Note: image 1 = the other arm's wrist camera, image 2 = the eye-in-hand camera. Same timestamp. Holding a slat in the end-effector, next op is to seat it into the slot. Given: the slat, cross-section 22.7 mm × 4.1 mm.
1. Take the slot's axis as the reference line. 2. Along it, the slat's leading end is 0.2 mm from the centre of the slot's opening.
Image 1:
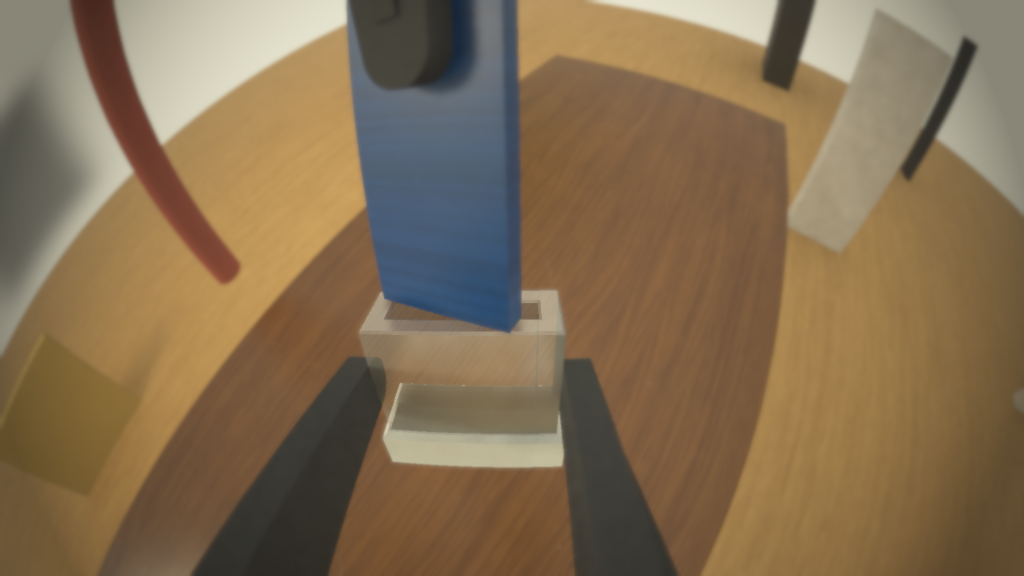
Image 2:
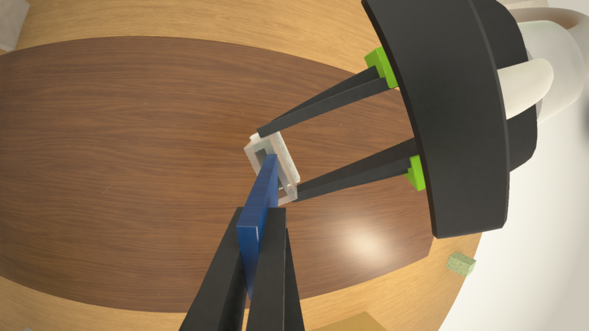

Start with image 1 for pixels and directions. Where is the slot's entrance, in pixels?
(462, 309)
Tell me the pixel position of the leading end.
(448, 308)
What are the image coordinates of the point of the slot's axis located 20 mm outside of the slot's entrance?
(450, 180)
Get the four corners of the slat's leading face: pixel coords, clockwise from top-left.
(384, 299), (399, 288), (521, 318), (509, 334)
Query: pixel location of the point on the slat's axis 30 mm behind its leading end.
(428, 104)
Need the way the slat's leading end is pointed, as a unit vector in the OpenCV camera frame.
[0.02, 0.86, 0.51]
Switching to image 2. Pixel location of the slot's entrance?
(270, 174)
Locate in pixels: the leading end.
(273, 179)
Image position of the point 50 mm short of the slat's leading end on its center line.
(255, 255)
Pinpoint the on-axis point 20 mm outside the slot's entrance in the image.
(265, 194)
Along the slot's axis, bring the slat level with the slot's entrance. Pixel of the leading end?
(273, 179)
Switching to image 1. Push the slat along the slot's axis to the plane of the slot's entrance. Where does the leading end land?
(448, 309)
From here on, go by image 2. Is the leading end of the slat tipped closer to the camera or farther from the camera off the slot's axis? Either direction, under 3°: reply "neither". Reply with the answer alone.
neither
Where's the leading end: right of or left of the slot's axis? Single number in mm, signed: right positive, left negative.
1
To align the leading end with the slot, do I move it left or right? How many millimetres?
Left, 1 mm
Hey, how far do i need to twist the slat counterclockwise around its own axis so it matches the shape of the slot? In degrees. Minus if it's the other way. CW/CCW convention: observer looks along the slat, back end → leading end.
24
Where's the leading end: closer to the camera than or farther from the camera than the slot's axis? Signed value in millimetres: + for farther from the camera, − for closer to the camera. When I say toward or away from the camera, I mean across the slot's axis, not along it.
2
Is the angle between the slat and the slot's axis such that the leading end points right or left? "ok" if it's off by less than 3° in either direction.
ok
